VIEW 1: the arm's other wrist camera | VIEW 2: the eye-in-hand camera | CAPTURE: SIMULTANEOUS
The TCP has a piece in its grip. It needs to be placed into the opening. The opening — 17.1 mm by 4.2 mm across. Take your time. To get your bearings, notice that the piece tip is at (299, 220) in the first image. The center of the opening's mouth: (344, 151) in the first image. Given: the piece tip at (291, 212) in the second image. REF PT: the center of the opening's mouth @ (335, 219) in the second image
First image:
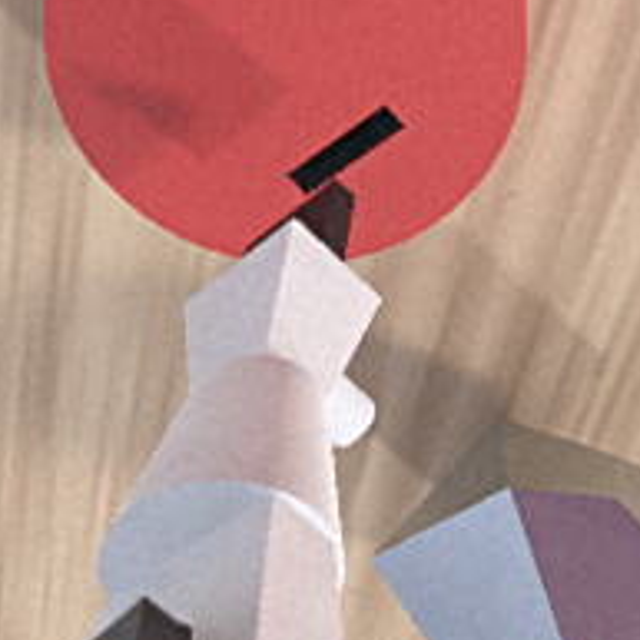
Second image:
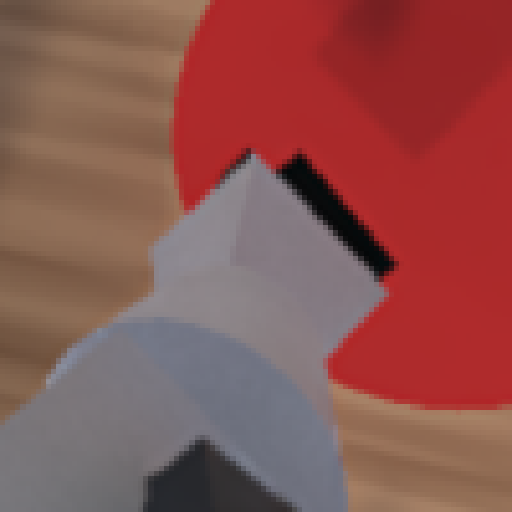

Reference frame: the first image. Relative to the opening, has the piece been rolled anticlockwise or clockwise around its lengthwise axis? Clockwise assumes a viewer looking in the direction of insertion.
anticlockwise
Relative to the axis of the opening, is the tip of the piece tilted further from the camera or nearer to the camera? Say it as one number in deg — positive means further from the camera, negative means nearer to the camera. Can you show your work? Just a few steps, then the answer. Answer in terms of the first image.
Tip at (299, 220)
50 mm back along its center line: (235, 495)
If it were straight, that would be at (231, 489)
The difference has a component of 4.5 px further from the camera
At about 7.49 px/mm, that's 4.5 / 7.49 = 0.6 mm
Its tail end leans asin(0.6 / 50) = 1° that way, so its tip points nearer to the camera
Final answer: -1
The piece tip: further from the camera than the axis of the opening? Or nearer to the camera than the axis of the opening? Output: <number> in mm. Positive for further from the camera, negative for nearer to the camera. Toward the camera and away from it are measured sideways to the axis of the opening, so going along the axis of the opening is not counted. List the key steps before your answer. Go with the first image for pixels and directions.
The first image: tip at (299, 220), opening at (344, 151)
The second image: tip at (291, 212), opening at (335, 219)
Let g be the gap along the axis, d the offset away from the first image's camera, and s the offset to the right in the first image
s ≈ -3.5 mm
In the first image it looks 9.6 mm out along the axis: 0.49 g + 0.87 d + 0.02 s = 9.6
In the second image it looks -4.7 mm across the axis (right is positive): -1.0 d + 0.04 s = -4.7
Solving: g = 11.6 mm, d = 4.6 mm
Final answer: 4.6
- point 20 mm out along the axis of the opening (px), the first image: (326, 232)
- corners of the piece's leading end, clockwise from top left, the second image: (229, 169), (251, 149), (353, 255), (330, 274)
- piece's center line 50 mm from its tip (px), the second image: (213, 411)
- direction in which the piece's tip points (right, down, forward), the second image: [0.20, -0.23, 0.95]
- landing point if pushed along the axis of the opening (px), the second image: (302, 180)
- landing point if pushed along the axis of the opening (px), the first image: (311, 174)
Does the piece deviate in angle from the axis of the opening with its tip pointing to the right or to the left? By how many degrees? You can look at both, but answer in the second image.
right, 1°
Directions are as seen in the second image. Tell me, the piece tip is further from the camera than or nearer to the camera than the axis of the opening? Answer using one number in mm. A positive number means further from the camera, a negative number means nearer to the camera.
-3.1
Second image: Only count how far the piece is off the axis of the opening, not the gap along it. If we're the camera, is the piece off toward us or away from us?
toward us
